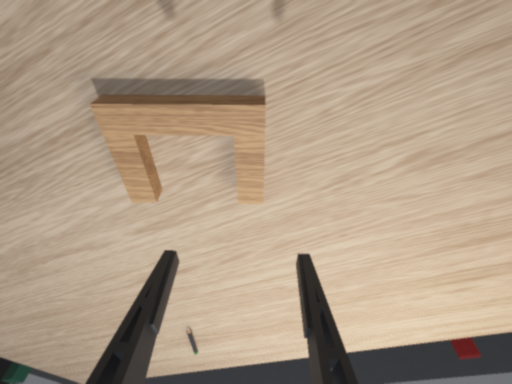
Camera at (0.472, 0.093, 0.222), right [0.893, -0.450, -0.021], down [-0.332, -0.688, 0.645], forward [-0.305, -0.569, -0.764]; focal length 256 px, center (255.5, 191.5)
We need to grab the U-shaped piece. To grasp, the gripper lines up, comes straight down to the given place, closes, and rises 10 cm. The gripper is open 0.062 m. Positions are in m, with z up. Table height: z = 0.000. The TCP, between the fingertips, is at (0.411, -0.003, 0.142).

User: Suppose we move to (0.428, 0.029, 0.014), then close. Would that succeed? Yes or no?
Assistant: No
